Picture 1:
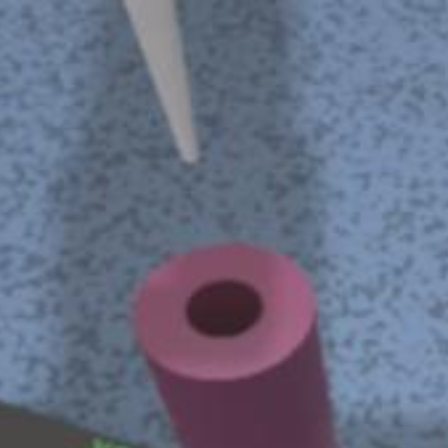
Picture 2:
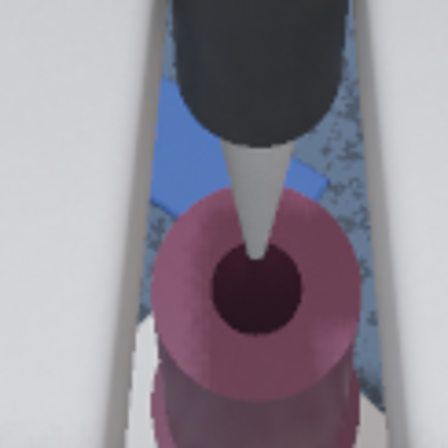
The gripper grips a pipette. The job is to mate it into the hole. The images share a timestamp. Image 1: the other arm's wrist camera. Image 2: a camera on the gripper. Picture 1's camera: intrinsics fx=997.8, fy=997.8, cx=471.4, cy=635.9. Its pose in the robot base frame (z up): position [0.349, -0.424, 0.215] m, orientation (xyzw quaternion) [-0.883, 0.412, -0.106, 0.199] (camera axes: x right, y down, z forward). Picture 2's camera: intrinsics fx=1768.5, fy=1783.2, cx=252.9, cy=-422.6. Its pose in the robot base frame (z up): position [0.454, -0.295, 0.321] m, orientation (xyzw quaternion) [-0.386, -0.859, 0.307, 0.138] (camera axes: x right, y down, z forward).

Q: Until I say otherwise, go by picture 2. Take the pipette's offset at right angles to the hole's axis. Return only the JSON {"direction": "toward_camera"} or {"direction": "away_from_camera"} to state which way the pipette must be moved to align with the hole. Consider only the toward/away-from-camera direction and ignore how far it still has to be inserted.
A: {"direction": "away_from_camera"}

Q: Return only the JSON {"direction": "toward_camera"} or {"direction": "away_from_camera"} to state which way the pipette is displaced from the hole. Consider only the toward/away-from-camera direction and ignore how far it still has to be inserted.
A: {"direction": "toward_camera"}
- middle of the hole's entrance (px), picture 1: (224, 308)
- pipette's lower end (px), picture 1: (191, 157)
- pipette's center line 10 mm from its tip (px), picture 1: (169, 75)
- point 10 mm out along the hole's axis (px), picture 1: (208, 249)
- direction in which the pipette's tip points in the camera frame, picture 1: [-0.02, 0.45, 0.89]
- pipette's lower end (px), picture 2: (256, 250)
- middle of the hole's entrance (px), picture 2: (256, 287)
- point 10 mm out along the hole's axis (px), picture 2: (256, 257)
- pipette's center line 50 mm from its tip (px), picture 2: (259, 44)
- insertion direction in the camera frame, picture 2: [0.00, 0.63, 0.77]
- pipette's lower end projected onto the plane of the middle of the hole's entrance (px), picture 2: (255, 314)
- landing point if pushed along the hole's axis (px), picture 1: (226, 292)

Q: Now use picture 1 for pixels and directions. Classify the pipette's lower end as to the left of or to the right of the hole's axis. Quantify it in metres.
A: right, 0.0009 m

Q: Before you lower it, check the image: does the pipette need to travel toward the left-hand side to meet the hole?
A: Yes
